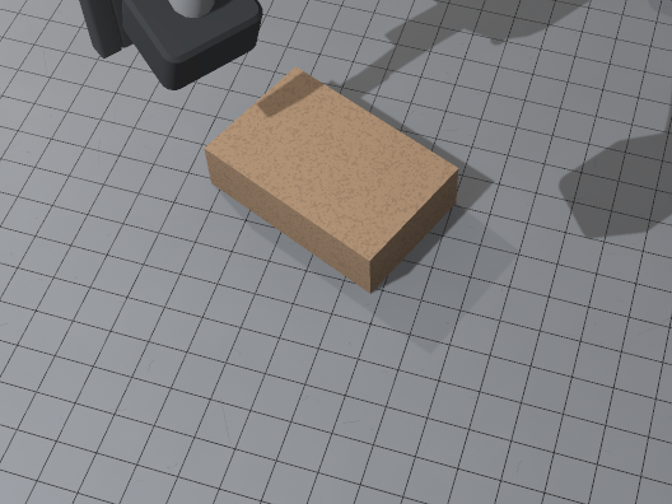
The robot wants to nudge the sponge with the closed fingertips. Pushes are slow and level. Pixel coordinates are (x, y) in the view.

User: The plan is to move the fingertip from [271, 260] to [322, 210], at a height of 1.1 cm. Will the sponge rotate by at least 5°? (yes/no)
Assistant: yes
